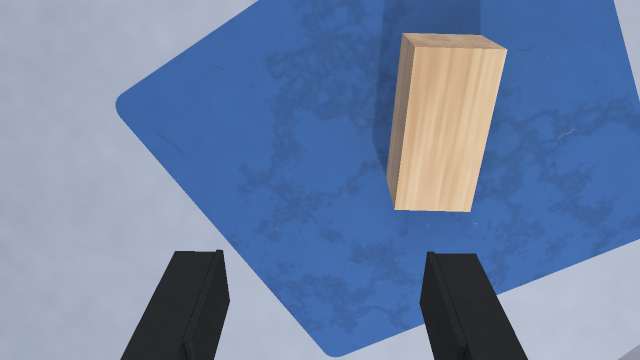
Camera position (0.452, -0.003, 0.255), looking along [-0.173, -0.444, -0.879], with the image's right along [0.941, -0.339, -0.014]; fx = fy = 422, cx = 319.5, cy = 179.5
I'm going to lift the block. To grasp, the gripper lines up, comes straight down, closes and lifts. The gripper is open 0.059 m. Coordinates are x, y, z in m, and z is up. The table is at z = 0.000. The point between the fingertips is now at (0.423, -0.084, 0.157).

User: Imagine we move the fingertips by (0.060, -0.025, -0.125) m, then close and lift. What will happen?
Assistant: It's held firmly, and lifts cleanly.

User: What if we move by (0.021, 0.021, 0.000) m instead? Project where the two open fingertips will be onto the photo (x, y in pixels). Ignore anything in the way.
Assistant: (264, 198) and (482, 200)

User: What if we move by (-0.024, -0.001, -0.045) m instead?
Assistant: (197, 217) and (343, 218)
